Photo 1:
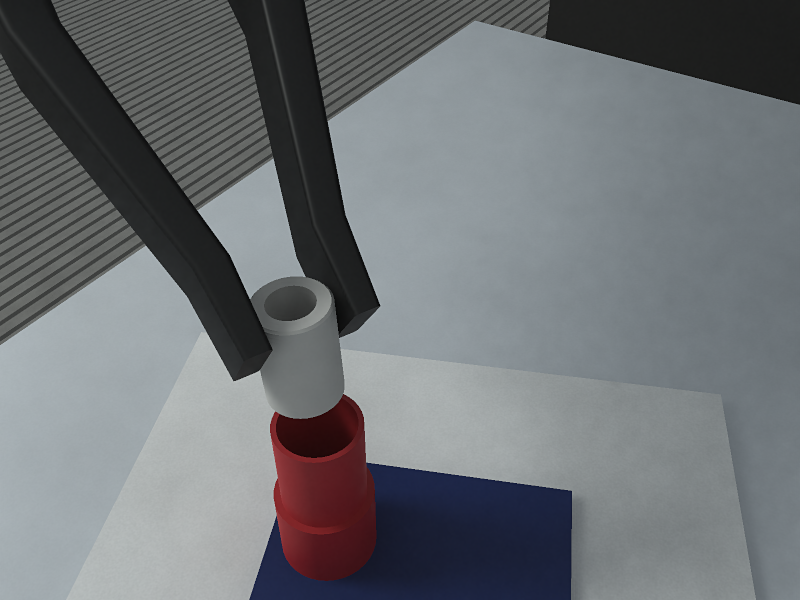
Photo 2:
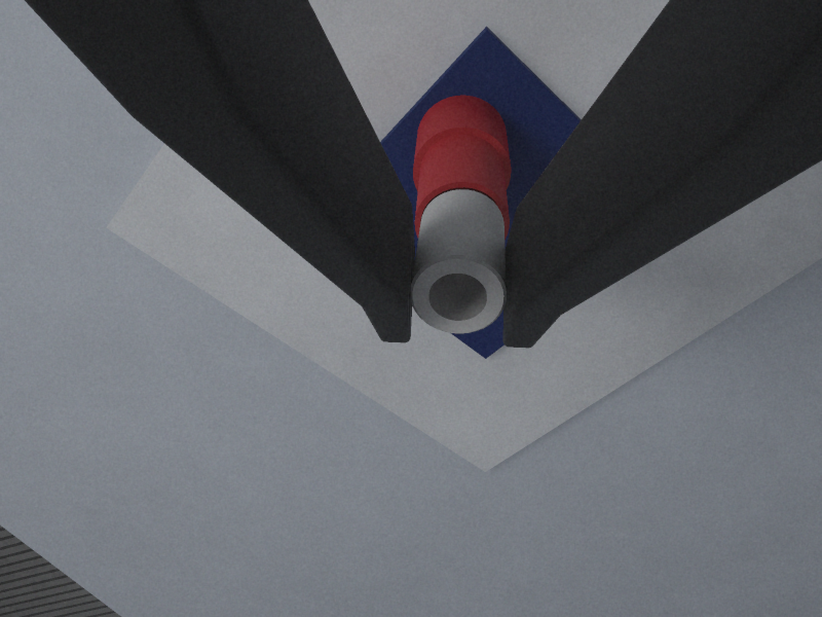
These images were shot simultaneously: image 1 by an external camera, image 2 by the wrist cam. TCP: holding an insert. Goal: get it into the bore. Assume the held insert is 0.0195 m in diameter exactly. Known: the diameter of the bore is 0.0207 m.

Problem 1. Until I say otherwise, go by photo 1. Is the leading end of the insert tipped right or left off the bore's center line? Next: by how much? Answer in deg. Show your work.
Leading end at (305, 387)
20 mm back along its center line: (295, 329)
If it were straight, that would be at (298, 329)
The difference has a component of 3.3 px left
At about 4.39 px/mm, that's 3.3 / 4.39 = 0.8 mm
Its back end leans asin(0.8 / 20) = 2° that way, so its leading end points right
Answer: right, 2 deg
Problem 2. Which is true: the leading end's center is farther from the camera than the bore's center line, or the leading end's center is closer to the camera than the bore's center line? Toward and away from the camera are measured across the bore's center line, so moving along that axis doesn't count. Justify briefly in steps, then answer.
Photo 1: leading end at (305, 387), bore at (317, 424)
Photo 2: leading end at (462, 227), bore at (461, 224)
Let g be the gap along the axis, d the offset away from photo 1's camera, and s the offset to the right in photo 1
s ≈ -1.9 mm
In photo 1 it looks 9.2 mm out along the axis: 0.64 g + 0.77 d + 0.01 s = 9.2
In photo 2 it looks 0.6 mm out along the axis: 0.51 g - 0.78 d + 0.36 s = 0.6
Solving: g = 9.2 mm, d = 4.4 mm
Answer: farther
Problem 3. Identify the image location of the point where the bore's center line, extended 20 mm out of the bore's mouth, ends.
(311, 369)
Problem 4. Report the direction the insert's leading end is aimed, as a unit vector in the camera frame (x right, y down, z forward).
[0.04, 0.74, 0.67]
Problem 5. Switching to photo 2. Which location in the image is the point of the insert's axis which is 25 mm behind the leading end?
(458, 288)
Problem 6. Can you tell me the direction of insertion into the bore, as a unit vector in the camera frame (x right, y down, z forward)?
[0.06, -0.61, 0.79]
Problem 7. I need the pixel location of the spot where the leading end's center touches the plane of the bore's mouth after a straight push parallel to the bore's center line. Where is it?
(462, 207)
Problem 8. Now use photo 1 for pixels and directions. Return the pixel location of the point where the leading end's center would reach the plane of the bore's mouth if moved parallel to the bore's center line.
(308, 412)
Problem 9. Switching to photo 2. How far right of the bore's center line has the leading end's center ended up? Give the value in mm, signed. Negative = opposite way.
0.1
